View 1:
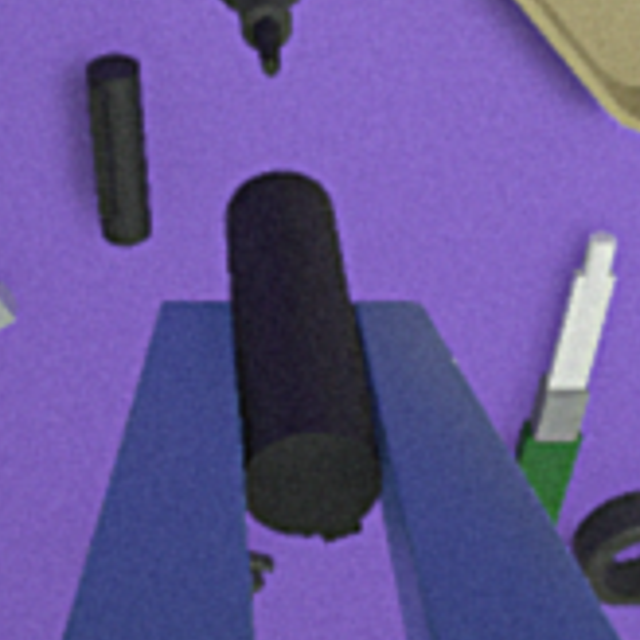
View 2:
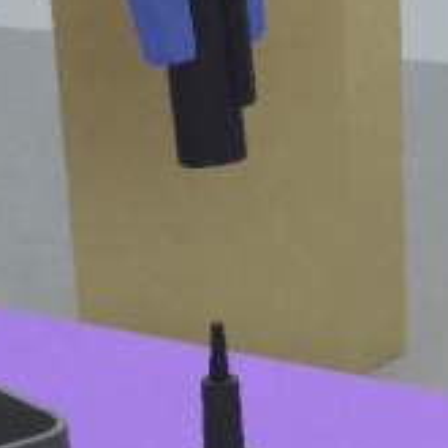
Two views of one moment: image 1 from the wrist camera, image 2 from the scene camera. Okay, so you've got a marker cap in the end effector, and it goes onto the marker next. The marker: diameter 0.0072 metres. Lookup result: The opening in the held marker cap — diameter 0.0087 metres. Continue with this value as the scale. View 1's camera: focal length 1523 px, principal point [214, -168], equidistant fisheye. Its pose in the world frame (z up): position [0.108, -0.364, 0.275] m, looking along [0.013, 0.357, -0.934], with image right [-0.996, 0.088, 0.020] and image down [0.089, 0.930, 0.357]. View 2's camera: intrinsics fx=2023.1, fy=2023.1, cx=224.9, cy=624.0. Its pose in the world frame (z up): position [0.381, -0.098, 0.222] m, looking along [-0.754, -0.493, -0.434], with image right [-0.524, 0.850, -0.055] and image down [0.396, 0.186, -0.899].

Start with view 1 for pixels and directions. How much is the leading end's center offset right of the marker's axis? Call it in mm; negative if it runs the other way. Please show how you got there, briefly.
Leading end at [279, 215], marker at [270, 69]
Gap along the axis ≈ 27.4 mm
Pushed straight on, it lands at [266, 80]
Its miss has a component of 5.9 px left
Scale that way ≈ 8.56 px/mm
Offset = 5.9 / 8.56 = 0.7 mm
Answer: -0.7
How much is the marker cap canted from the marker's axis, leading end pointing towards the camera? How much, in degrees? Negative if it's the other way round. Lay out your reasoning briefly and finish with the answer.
Leading end at [279, 215]
30 mm back along its center line: [301, 396]
If it were straight, that would be at [298, 414]
The difference has a component of 17.7 px towards the camera
At about 8.47 px/mm, that's 17.7 / 8.47 = 2.1 mm
Its back end leans asin(2.1 / 30) = 4° that way, so its leading end points away from the camera
Answer: -4
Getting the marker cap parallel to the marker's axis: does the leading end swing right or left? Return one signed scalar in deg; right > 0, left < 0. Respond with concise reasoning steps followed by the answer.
Leading end at [279, 215]
30 mm back along its center line: [301, 396]
If it were straight, that would be at [298, 414]
The difference has a component of 3.9 px right
At about 11.81 px/mm, that's 3.9 / 11.81 = 0.3 mm
Its back end leans asin(0.3 / 30) = 1° that way, so its leading end points left
Answer: 1
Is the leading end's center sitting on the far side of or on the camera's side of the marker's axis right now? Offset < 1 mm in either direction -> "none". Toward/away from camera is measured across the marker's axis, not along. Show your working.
View 1: leading end at [279, 215], marker at [270, 69]
View 2: leading end at [212, 160], marker at [216, 322]
Let g be the gap along the axis, d the offset away from view 1's camera, and s the offset to the right in view 1
s ≈ -0.7 mm
In view 1 it looks 15.0 mm out along the axis: 0.5 g + 0.87 d = 15.0
In view 2 it looks 25.8 mm out along the axis: 0.96 g - 0.16 d + 0.25 s = 25.8
Solving: g = 27.3 mm, d = 1.5 mm
Answer: Far side
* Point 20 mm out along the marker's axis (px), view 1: [280, 163]
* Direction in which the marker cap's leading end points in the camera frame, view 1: [-0.02, -0.29, 0.96]
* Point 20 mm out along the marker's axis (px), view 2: [209, 204]
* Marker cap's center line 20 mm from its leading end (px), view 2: [198, 32]
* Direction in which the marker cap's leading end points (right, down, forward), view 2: [0.11, 0.91, 0.39]
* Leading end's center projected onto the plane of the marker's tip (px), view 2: [222, 325]
